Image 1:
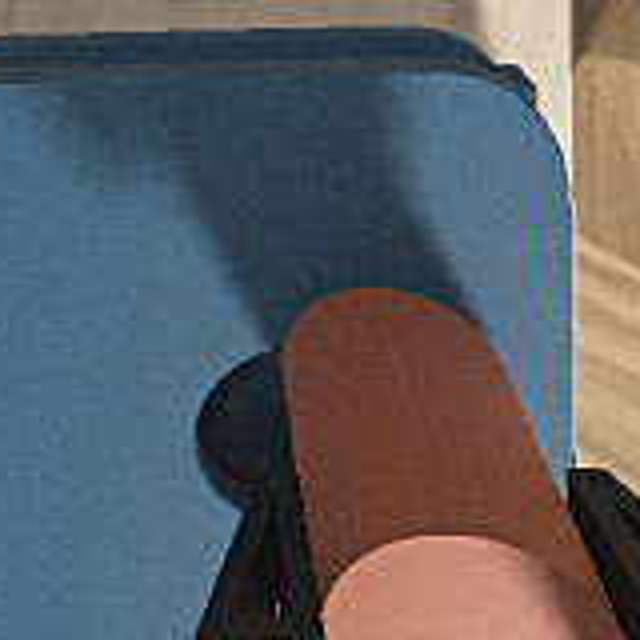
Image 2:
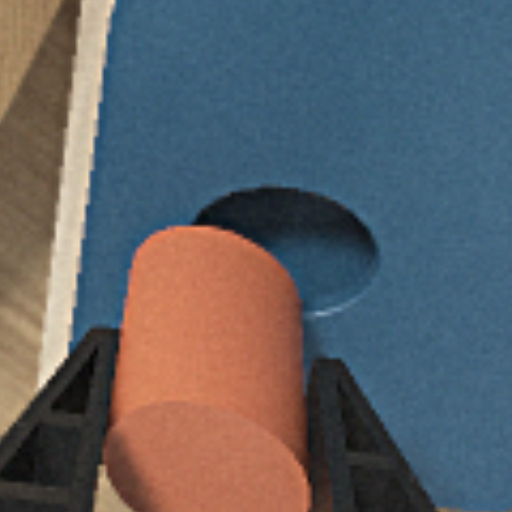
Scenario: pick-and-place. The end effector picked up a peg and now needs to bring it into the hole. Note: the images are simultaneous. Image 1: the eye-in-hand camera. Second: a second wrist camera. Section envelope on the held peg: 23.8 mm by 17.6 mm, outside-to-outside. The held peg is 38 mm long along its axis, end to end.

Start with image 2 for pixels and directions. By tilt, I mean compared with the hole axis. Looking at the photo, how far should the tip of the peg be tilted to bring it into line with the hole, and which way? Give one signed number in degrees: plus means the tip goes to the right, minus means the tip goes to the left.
2°

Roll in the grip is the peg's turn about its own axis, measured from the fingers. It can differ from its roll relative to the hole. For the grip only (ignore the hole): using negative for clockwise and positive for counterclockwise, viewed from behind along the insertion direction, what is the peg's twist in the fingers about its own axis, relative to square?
-24°

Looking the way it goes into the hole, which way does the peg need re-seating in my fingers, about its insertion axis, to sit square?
Counterclockwise

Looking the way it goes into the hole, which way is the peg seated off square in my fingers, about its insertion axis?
Clockwise

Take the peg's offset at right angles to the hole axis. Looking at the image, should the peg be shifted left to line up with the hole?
No

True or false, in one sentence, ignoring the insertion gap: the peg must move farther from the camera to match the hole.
False, it must not move farther from the camera.

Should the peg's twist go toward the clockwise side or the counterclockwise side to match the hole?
counterclockwise
